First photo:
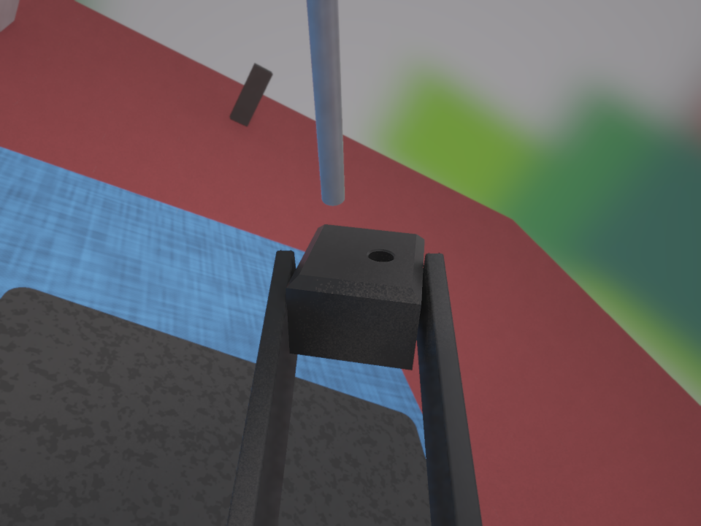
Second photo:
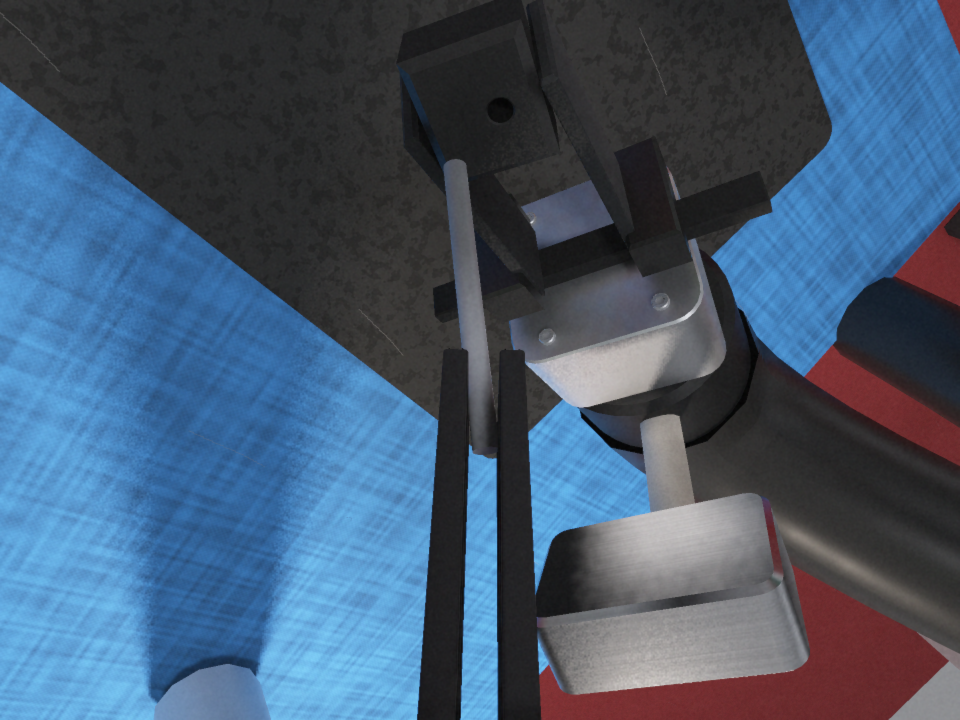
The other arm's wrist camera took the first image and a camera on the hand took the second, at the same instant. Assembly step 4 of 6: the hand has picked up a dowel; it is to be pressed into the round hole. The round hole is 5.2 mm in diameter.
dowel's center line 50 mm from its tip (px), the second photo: (481, 410)
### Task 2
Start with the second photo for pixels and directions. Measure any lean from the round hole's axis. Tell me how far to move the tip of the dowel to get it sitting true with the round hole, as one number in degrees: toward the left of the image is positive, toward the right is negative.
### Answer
-7.2°
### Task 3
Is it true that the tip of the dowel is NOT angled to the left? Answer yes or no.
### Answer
no
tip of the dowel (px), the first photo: (333, 198)
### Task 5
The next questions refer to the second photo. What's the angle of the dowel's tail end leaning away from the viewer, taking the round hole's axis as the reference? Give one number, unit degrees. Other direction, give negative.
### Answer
+20.5
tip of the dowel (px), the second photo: (454, 166)
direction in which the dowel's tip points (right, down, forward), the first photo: [0.02, 0.66, 0.75]
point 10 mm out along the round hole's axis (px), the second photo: (500, 135)
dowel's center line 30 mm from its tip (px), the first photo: (324, 45)
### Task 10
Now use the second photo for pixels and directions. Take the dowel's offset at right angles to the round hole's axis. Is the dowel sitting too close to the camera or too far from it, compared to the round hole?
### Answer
Too far
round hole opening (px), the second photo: (500, 111)
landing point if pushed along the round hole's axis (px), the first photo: (331, 254)
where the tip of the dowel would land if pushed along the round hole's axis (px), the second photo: (457, 136)
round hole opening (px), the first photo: (381, 255)
